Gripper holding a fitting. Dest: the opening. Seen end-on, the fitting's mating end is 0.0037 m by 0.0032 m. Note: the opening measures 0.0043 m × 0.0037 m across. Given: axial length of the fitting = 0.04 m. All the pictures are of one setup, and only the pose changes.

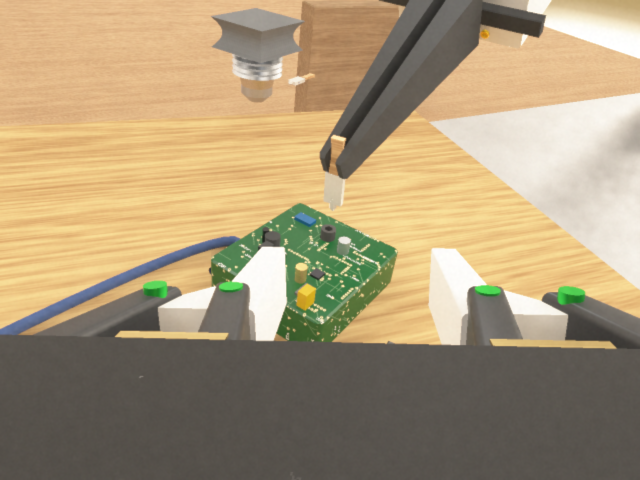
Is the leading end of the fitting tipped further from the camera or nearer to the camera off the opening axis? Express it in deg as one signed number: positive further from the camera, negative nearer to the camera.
5

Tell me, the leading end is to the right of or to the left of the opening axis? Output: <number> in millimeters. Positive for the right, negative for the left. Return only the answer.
0.6

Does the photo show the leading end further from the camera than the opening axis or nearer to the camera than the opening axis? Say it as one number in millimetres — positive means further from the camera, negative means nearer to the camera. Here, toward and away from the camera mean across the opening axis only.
1.1

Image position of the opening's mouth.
[328, 228]

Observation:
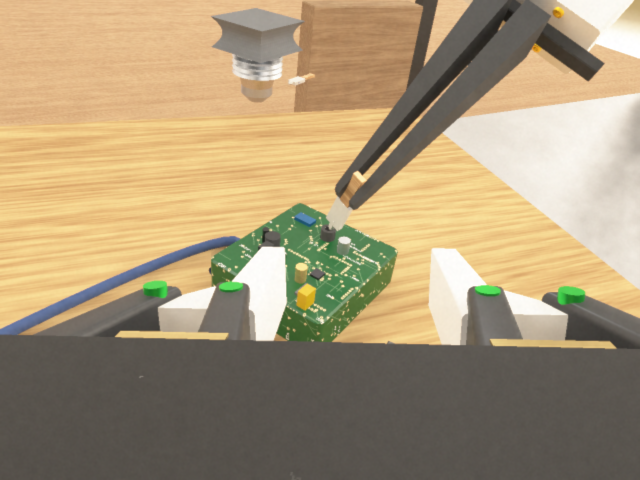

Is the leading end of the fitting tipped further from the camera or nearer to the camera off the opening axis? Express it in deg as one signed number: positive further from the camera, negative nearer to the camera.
17

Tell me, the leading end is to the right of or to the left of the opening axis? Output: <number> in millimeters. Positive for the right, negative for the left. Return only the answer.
1.0

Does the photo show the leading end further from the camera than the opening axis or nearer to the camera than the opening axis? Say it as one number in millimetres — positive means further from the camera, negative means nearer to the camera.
-0.4

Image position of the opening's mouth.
[328, 228]

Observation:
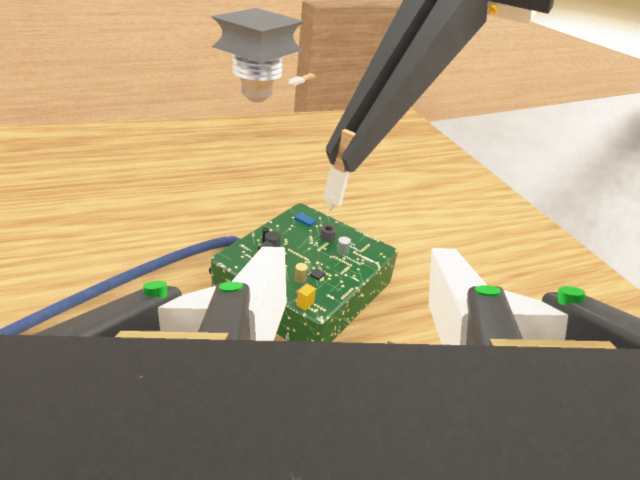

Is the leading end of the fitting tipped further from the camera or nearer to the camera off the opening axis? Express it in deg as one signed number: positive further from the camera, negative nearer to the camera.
-7

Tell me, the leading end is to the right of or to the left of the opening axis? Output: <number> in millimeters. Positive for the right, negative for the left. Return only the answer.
-0.6

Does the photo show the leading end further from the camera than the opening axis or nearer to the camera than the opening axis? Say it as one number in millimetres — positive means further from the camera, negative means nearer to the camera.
-1.0

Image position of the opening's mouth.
[328, 228]

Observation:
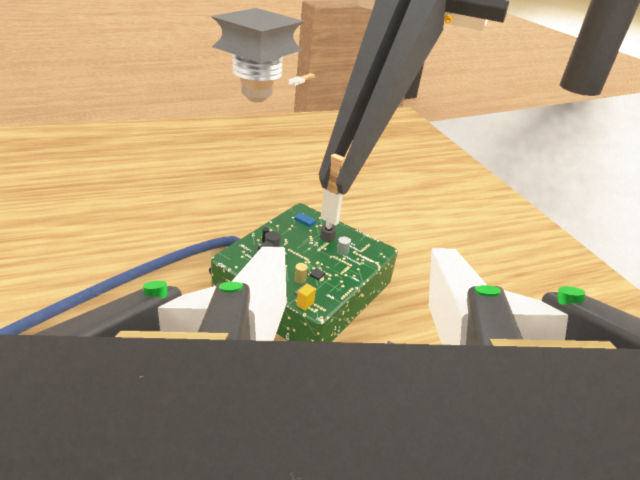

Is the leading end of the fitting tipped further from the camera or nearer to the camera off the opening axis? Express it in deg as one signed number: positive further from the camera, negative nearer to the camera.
0

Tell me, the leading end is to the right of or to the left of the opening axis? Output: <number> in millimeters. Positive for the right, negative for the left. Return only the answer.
-0.1

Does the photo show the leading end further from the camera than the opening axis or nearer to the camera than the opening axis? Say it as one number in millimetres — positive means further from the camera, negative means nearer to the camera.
0.2

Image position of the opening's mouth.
[328, 228]

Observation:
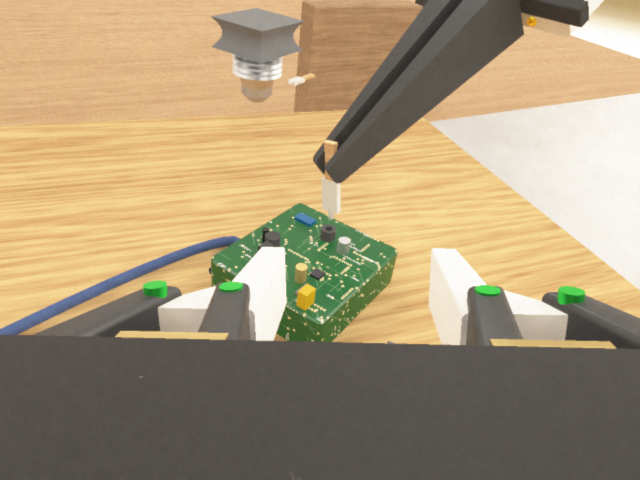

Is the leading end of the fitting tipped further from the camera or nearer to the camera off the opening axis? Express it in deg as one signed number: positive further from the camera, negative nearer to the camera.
-5

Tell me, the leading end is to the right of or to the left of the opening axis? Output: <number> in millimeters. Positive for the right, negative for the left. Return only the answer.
0.6

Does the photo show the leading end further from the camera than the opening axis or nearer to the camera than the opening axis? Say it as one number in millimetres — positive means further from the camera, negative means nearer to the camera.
1.1

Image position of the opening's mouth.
[328, 228]

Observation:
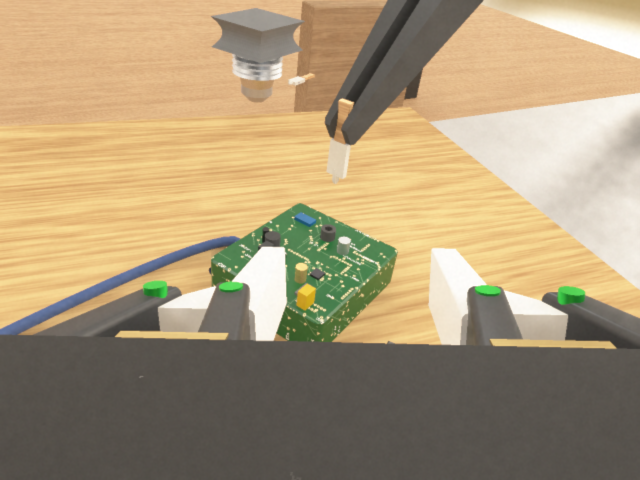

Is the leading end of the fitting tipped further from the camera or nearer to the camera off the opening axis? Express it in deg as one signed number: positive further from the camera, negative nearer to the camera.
0

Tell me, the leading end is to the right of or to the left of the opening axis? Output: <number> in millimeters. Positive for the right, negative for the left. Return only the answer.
0.0

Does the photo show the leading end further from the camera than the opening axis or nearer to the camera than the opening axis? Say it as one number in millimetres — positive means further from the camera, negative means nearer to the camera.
0.0

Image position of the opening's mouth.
[328, 228]

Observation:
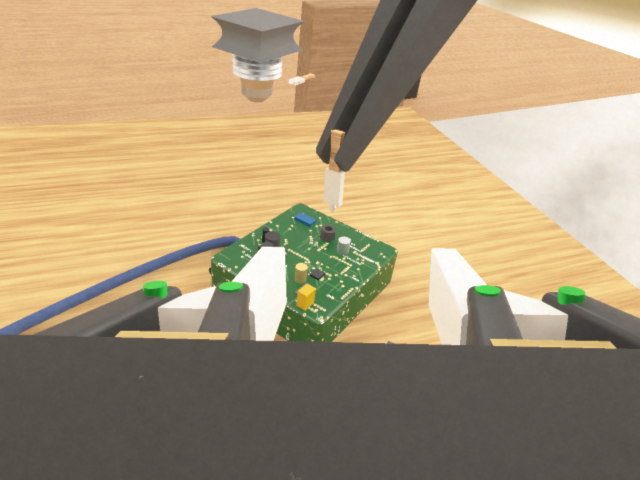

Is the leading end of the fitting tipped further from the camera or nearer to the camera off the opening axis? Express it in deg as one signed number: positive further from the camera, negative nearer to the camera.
-8

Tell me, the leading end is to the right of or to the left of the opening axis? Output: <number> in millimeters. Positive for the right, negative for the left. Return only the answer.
0.5

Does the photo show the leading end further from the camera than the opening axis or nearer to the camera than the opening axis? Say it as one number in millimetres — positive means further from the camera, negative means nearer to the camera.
-0.9

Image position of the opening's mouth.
[328, 228]
